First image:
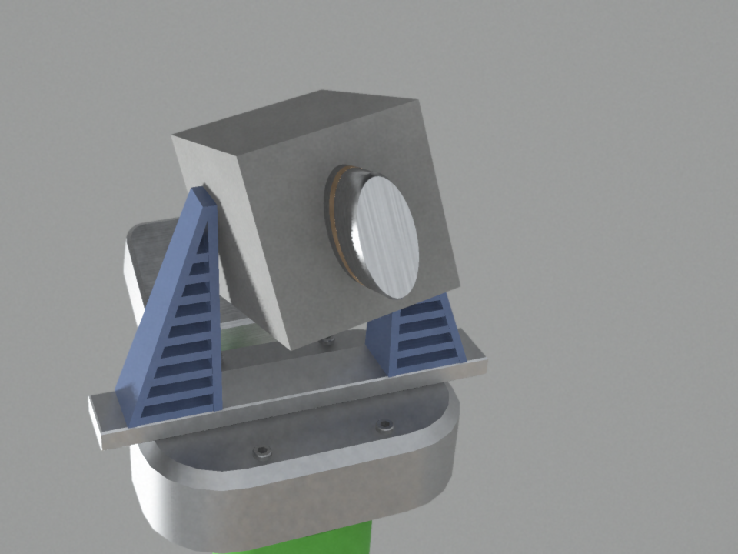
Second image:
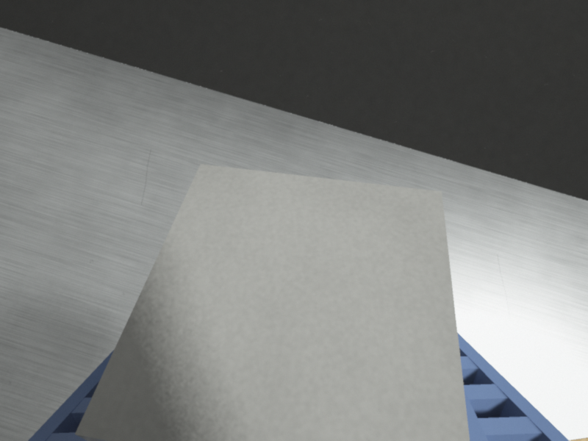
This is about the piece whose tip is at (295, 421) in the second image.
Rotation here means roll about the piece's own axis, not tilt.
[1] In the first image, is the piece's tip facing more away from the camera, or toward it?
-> toward

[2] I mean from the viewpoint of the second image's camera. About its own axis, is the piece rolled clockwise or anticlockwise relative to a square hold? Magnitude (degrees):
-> 11° clockwise

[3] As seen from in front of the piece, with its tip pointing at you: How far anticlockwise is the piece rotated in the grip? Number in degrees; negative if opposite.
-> +11

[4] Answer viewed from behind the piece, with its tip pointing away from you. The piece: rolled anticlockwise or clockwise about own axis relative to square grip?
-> clockwise

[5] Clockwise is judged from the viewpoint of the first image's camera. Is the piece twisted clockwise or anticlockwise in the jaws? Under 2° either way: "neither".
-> anticlockwise
